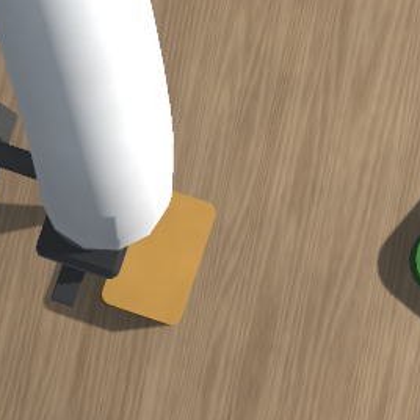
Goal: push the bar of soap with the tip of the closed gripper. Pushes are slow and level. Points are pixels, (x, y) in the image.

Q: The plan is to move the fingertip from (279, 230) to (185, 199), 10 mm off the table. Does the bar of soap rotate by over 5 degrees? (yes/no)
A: yes
